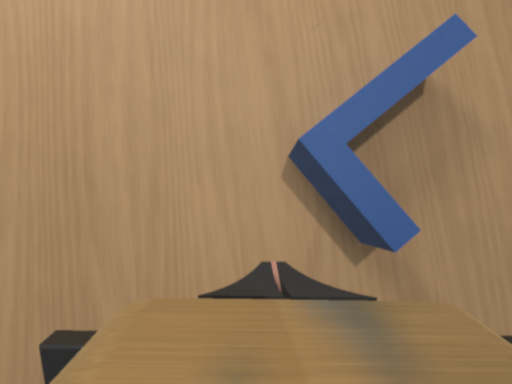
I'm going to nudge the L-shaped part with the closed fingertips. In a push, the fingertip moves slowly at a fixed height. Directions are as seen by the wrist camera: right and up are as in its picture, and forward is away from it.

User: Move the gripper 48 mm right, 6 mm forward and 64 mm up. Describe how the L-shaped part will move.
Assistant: It slides along with almost no turn.
